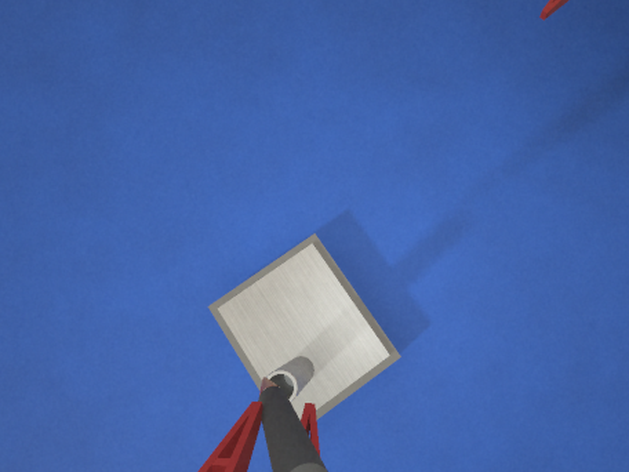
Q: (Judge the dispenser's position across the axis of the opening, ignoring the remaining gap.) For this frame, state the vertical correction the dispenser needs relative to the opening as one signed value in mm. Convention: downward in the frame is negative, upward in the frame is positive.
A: -5 mm
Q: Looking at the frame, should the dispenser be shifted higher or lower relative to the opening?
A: Lower
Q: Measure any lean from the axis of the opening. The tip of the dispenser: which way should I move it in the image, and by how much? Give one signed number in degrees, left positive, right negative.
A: -18.8°
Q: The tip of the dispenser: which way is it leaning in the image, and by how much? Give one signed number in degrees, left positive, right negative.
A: 18.8°
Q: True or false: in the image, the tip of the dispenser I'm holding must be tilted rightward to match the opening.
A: True
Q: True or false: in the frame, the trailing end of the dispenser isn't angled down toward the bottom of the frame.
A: False
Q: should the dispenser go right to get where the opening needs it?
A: yes
